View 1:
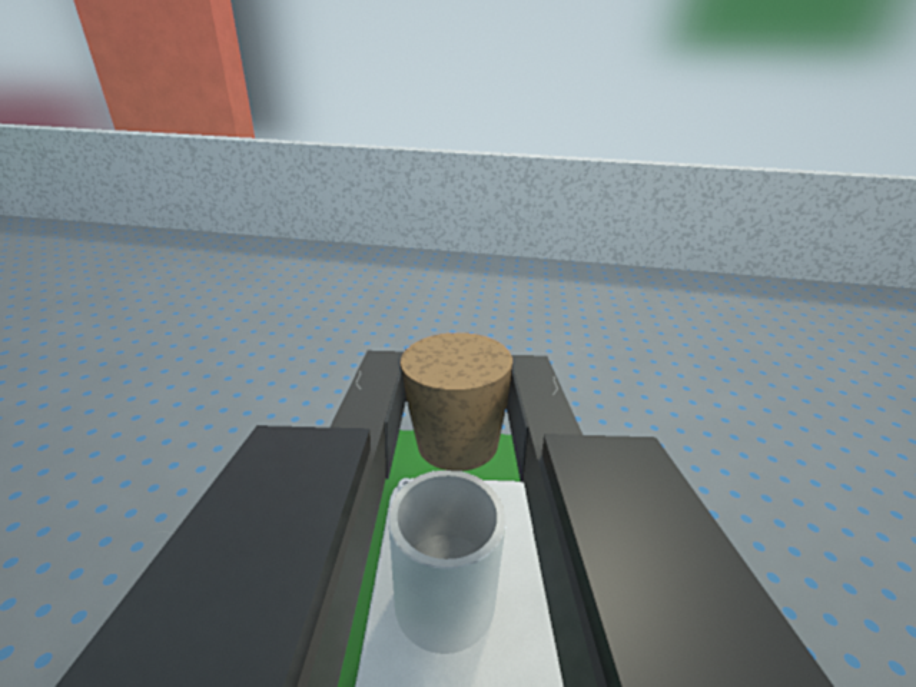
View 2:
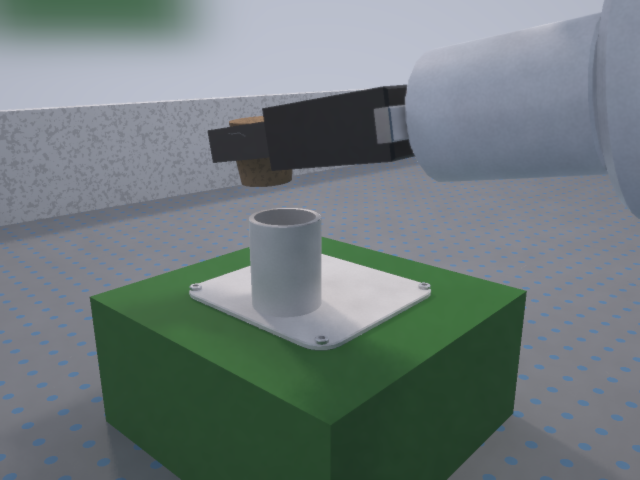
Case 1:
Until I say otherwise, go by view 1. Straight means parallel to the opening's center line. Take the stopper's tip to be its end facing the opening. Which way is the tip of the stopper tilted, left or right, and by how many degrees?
Right, 2 degrees
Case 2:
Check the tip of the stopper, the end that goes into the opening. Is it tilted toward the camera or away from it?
Toward the camera
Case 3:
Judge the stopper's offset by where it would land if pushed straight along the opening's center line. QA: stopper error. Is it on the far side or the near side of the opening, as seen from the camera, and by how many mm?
Far side, 13.8 mm
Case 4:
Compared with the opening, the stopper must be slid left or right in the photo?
Left
